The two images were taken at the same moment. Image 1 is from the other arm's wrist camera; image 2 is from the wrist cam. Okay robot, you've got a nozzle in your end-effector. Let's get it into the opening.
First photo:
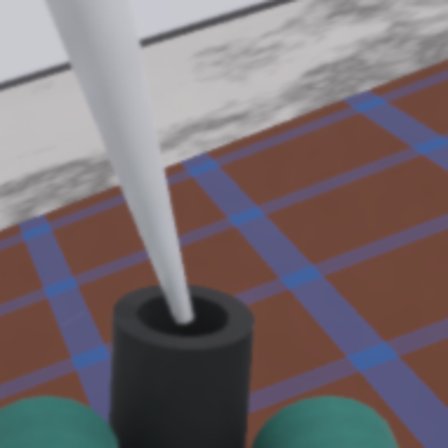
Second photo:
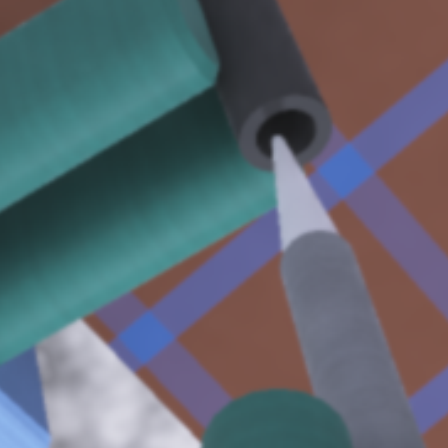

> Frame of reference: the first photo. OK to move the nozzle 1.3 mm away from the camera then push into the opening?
Not yet. Swing the nozzle's back end 18° right, pivoting on its tip. Then make that move, and slide it straight in.
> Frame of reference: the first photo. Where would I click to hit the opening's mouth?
(183, 315)
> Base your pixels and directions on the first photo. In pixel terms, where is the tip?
(184, 318)
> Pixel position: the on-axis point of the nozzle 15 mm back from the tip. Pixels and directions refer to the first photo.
(136, 158)
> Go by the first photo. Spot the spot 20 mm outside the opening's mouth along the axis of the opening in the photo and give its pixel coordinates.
(194, 92)
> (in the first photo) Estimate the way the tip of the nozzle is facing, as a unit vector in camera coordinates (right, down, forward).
[0.30, 0.91, 0.30]
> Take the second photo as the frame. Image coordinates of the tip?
(277, 141)
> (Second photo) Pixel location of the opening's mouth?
(286, 134)
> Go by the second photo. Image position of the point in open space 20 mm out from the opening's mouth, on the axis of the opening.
(332, 243)
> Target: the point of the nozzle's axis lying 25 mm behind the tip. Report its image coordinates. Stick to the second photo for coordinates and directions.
(307, 232)
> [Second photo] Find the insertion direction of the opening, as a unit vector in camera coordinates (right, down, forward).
[-0.23, -0.59, 0.78]
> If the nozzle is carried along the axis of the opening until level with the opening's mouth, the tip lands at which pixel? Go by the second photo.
(277, 139)
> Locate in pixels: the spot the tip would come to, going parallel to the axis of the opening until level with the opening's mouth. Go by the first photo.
(184, 322)
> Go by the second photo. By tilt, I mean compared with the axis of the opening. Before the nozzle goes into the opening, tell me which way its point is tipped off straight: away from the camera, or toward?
Away
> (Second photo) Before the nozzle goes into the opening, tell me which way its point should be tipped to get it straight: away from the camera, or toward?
Toward
